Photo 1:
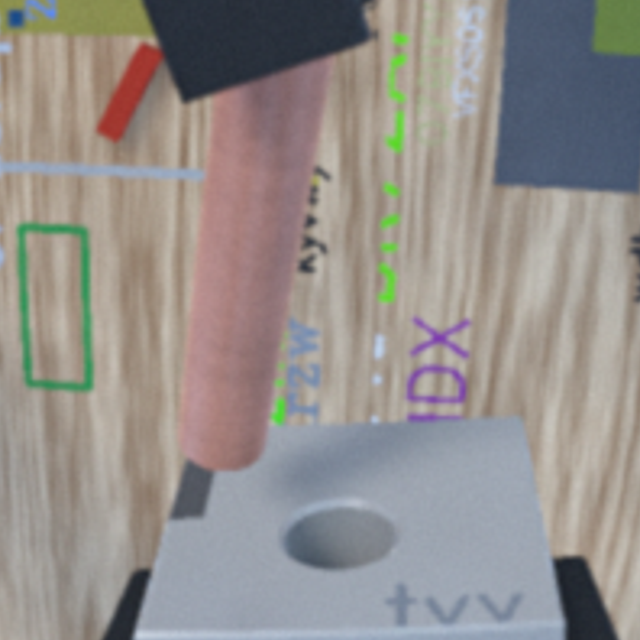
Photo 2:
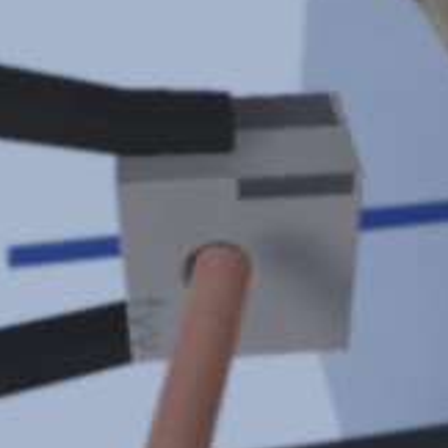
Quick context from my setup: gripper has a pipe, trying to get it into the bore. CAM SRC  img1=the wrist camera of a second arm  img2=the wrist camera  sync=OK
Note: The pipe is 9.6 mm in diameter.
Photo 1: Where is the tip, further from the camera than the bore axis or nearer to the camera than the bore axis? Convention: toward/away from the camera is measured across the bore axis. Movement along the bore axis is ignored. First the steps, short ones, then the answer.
Photo 1: tip at (222, 438), bore at (340, 532)
Photo 2: tip at (225, 263), bore at (219, 271)
Let g be the gap along the axis, d the offset away from photo 1's camera, and s the offset to the right in photo 1
s ≈ -11.8 mm
In photo 1 it looks 11.0 mm out along the axis: 0.82 g + 0.57 d + 0.03 s = 11.0
In photo 2 it looks 1.2 mm across the axis (right is positive): 1.0 d + 0.08 s = 1.2
Solving: g = 12.4 mm, d = 2.1 mm
Final answer: Further
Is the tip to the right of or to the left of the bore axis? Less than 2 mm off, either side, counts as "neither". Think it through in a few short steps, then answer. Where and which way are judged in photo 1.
Tip at (222, 438), bore at (340, 532)
Gap along the axis ≈ 12.3 mm
Pushed straight in, it lands at (234, 532)
Its miss has a component of 104.8 px to the left
Scale that way ≈ 8.92 px/mm
Offset = 104.8 / 8.92 = 11.7 mm
Final answer: Left
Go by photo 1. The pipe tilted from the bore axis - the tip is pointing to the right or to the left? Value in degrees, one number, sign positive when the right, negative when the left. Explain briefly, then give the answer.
Tip at (222, 438)
30 mm back along its center line: (253, 210)
If it were straight, that would be at (191, 167)
The difference has a component of 60.2 px to the right
At about 10.58 px/mm, that's 60.2 / 10.58 = 5.7 mm
Its tail end leans asin(5.7 / 30) = 11° that way, so its tip points to the left
Final answer: -11
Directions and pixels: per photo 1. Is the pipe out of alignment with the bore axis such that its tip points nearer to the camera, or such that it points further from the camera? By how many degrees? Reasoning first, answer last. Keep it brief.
If it were straight, the pipe would be seen about 61° from end-on
It's seen about 43° from end-on
Its tail end leans 61 - 43 = 18° nearer to the camera, so its tip points further from the camera
Final answer: Further, 18°
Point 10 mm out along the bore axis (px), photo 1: (333, 455)
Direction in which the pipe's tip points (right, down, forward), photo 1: [-0.21, 0.78, 0.59]
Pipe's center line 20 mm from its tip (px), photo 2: (199, 364)
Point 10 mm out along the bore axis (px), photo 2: (222, 308)
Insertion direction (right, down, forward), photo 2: [-0.05, -0.62, 0.79]
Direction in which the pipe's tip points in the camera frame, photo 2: [0.22, -0.77, 0.60]
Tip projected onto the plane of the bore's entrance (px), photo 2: (220, 219)
